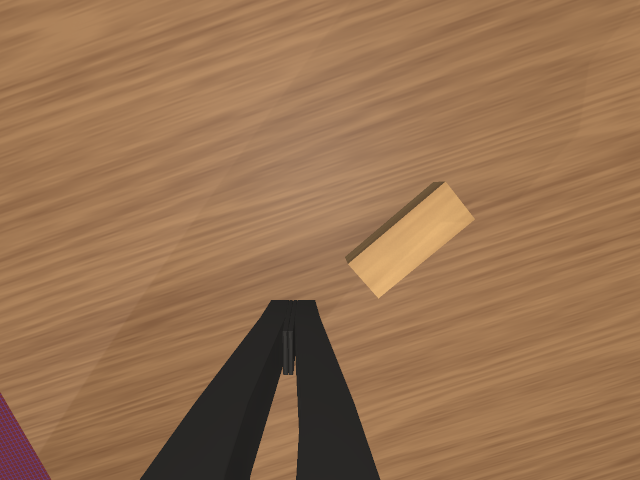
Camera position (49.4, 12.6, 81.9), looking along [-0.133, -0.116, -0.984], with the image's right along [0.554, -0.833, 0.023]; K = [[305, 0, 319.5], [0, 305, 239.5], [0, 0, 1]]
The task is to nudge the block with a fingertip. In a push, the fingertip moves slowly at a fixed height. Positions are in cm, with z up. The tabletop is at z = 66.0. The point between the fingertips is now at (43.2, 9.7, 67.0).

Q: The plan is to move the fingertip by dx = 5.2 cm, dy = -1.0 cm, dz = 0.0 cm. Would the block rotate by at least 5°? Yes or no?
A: Yes
